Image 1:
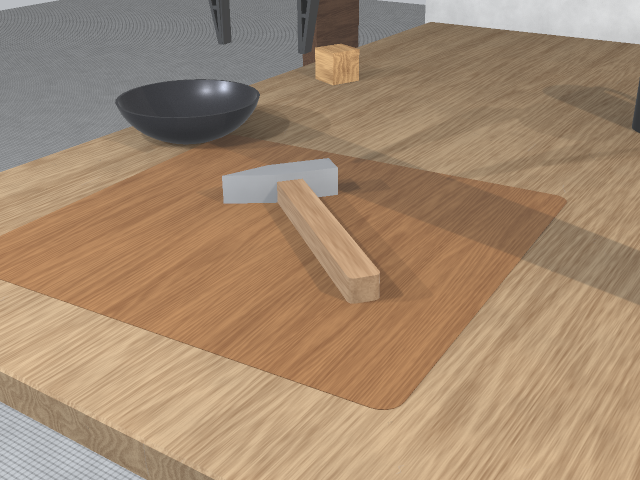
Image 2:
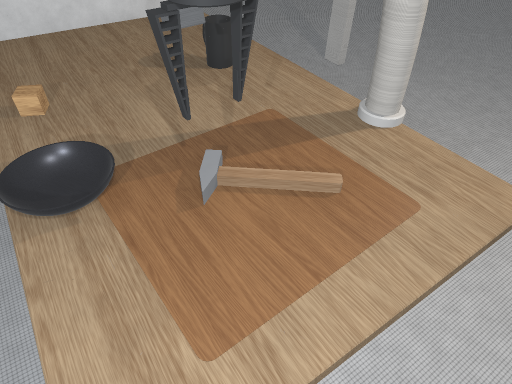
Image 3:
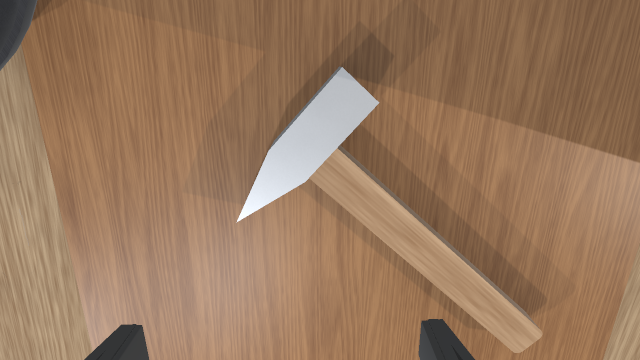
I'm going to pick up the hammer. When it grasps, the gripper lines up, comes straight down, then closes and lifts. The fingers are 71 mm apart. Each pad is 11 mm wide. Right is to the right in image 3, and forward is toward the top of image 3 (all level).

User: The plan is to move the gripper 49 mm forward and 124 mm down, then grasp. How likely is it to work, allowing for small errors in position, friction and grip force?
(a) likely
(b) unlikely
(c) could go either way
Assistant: b
